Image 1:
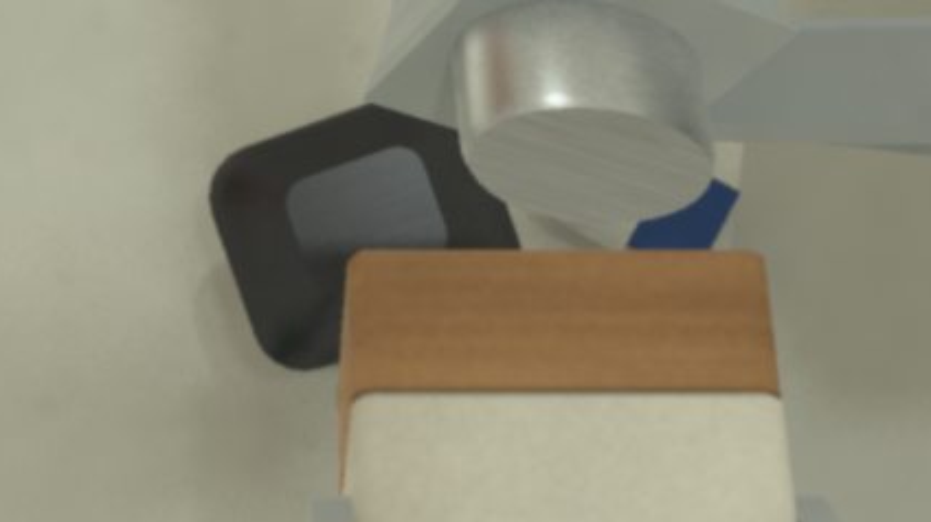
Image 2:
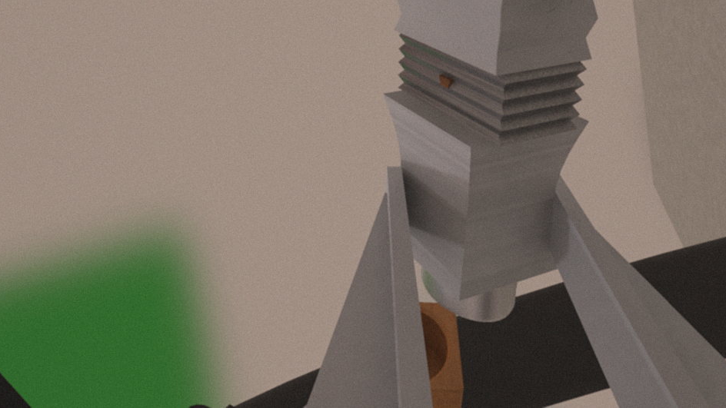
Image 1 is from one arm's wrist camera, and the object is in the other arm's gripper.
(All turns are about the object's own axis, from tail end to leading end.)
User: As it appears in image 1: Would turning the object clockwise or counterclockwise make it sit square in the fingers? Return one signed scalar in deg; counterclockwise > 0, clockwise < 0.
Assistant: 27

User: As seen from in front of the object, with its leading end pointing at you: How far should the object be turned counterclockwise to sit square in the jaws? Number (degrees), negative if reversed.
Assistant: 27

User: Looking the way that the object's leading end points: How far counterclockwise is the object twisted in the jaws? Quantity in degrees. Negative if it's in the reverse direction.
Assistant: 27

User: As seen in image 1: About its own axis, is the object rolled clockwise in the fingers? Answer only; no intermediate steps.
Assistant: yes
